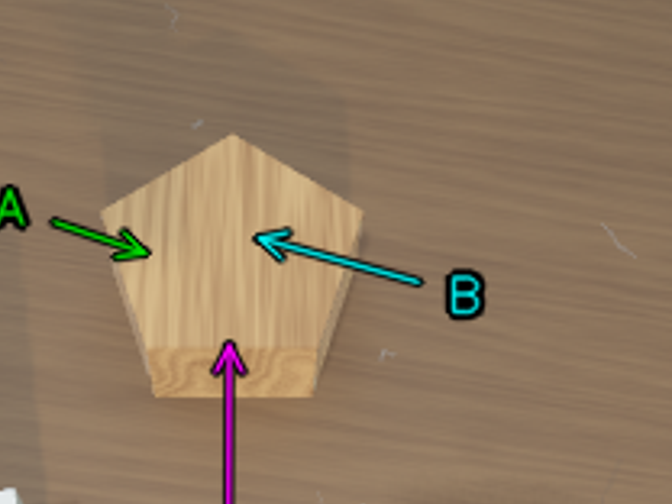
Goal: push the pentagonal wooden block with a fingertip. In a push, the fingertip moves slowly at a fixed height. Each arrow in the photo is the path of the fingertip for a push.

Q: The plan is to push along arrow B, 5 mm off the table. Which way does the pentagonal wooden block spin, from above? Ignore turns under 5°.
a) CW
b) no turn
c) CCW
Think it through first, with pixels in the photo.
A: The push goes from (418, 282) to (259, 238).
In the photo, it goes mostly left.
The center of mass is at (233, 276). Projected to the push's height, it's at (233, 293).
The push's line passes above the center of mass.
Pushing left, above the center of mass, turns it counterclockwise.
Answer: c
